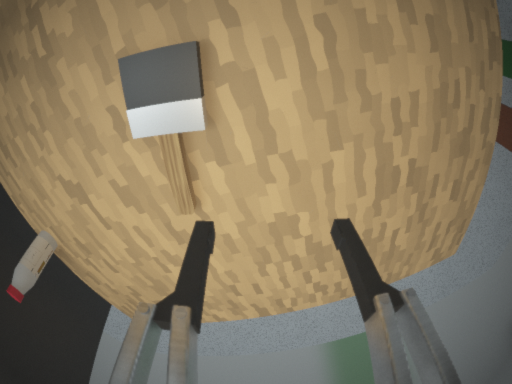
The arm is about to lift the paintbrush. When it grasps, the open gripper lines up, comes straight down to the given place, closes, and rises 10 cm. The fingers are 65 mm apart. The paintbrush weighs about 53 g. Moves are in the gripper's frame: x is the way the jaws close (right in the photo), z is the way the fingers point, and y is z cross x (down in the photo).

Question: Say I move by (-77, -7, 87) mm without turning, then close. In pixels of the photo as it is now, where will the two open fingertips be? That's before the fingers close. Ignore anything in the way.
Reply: (144, 153) and (212, 150)

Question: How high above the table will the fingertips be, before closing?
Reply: 7 mm

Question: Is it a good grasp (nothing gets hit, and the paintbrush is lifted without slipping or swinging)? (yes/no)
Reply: yes
